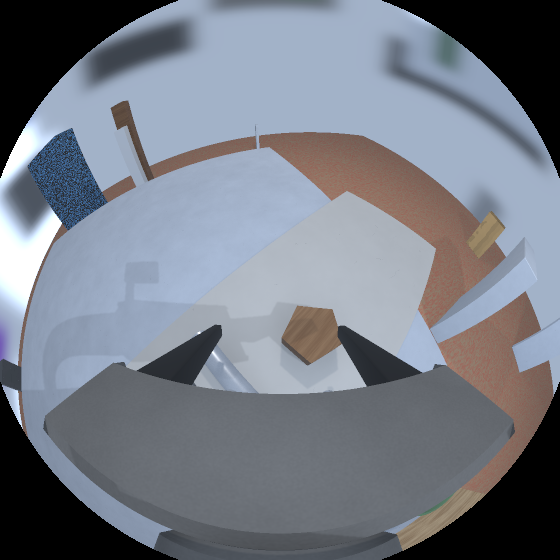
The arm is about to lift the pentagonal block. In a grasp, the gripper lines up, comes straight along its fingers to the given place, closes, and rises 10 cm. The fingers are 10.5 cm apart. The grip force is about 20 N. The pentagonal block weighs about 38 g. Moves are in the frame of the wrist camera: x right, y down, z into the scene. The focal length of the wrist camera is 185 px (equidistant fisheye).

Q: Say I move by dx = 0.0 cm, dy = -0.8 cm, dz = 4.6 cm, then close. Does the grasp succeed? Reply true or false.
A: false

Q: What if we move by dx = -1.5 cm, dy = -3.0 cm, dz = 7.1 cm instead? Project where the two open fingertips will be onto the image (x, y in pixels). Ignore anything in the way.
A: [226, 292] and [309, 293]

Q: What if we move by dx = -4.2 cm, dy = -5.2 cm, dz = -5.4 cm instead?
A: [143, 271] and [297, 270]
